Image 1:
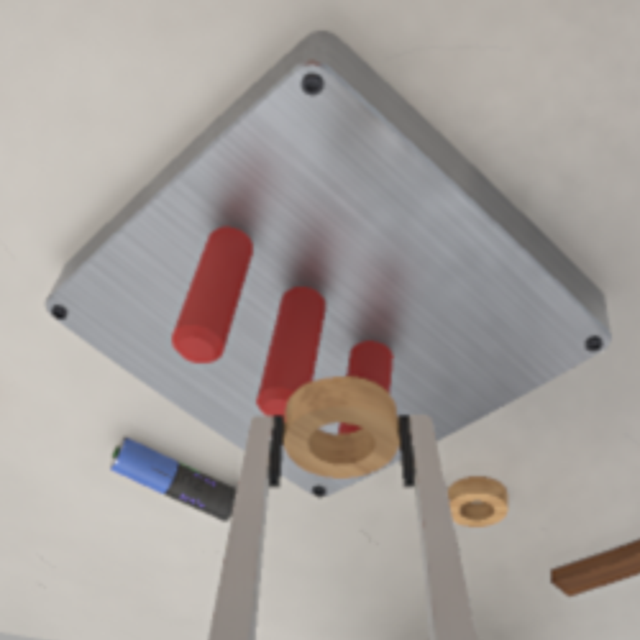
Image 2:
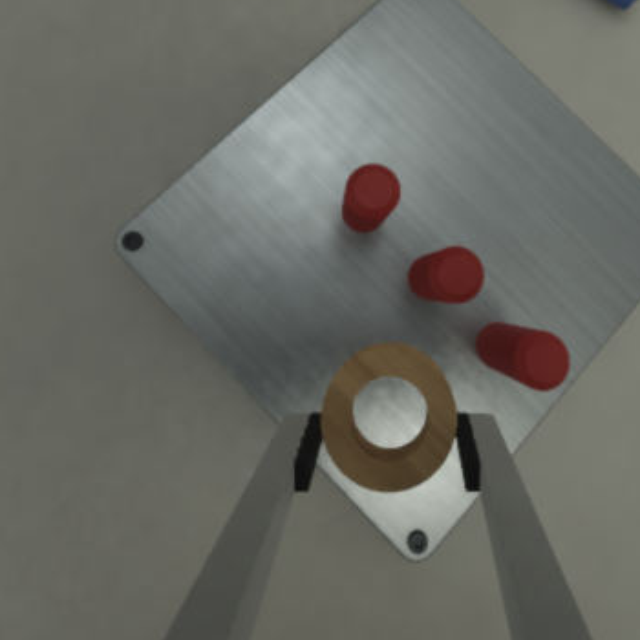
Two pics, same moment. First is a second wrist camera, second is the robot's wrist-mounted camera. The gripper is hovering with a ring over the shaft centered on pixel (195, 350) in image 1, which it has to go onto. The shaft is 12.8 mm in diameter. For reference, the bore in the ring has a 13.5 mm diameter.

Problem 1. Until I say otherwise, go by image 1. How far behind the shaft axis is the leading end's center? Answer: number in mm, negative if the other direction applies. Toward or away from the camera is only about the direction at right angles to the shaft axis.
-13.2
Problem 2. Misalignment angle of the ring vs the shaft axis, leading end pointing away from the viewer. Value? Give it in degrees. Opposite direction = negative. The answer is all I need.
2.5
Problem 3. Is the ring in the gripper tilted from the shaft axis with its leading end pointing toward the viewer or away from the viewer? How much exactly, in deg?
away, 2.5°
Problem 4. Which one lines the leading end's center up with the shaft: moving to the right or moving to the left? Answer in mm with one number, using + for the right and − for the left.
-34.1
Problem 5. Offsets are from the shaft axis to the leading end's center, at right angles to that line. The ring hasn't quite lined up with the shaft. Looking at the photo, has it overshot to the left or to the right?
It has overshot to the right.
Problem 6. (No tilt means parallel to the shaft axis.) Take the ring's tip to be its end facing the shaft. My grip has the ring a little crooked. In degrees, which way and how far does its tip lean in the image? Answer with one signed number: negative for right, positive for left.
6.3°
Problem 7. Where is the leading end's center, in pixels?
[341, 413]
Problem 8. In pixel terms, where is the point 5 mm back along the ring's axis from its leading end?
[341, 431]
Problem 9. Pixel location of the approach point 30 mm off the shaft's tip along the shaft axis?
[163, 451]
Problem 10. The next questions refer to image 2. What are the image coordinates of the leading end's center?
[389, 408]
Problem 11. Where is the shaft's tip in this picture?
[545, 361]
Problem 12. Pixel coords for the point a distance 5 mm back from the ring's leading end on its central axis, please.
[389, 414]
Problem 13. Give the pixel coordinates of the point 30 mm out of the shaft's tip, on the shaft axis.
[603, 381]
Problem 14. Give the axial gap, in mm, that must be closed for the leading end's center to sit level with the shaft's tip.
19.2 mm
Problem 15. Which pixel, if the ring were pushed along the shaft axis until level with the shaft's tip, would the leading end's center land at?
[381, 391]
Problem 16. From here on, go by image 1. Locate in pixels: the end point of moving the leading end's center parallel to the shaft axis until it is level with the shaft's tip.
[351, 347]
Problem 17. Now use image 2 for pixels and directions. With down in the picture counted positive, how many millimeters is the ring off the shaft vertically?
5.5 mm
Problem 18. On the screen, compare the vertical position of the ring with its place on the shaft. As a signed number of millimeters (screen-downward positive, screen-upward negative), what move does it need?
-5.5 mm
